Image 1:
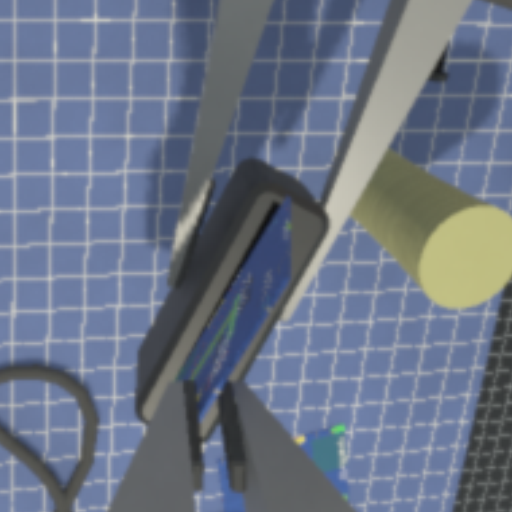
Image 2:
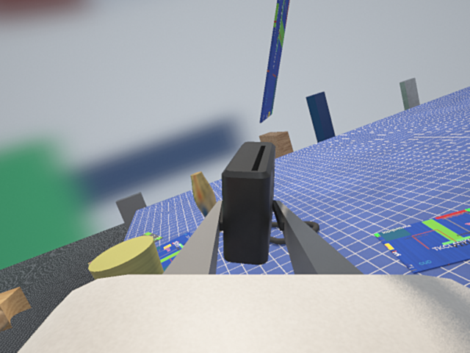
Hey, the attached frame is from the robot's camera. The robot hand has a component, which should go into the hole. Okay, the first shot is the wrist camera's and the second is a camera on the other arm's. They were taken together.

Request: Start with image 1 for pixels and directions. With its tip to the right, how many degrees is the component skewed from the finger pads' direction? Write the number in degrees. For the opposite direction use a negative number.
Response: +7
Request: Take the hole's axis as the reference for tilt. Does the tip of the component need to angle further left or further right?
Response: Further left
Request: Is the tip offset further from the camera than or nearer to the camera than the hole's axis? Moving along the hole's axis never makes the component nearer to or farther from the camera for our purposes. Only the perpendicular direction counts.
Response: nearer
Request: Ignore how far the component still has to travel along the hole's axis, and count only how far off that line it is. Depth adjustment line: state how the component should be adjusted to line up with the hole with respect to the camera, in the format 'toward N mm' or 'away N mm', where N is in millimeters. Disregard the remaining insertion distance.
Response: away 6.8 mm
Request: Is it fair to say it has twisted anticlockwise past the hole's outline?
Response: No
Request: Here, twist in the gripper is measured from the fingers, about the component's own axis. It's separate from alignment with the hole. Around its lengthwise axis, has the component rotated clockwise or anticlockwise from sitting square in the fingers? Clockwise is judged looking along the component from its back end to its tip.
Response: clockwise
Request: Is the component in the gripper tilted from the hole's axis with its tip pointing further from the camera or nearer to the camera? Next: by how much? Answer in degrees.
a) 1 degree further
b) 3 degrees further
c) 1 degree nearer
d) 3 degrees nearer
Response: b
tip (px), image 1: (229, 293)
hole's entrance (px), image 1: (225, 297)
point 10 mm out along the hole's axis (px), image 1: (228, 308)
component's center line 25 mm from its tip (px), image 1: (222, 320)
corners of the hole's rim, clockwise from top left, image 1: (273, 200), (283, 205), (180, 390), (171, 385)
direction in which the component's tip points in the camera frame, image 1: [0.14, -0.24, 0.96]
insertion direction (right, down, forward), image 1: [0.02, -0.27, 0.96]
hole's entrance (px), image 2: (259, 156)
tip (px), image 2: (266, 118)
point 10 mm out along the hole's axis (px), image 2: (260, 137)
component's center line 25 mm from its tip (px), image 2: (274, 64)
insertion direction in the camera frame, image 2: [0.01, 0.95, 0.31]
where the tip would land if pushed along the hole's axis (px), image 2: (265, 159)
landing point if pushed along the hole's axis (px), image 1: (223, 272)
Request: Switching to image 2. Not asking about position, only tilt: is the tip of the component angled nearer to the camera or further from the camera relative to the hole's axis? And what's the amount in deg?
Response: nearer, 1 degree
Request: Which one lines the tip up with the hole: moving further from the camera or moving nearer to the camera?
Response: further
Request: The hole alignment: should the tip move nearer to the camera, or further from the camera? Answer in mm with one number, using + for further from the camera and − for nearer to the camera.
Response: +6.1
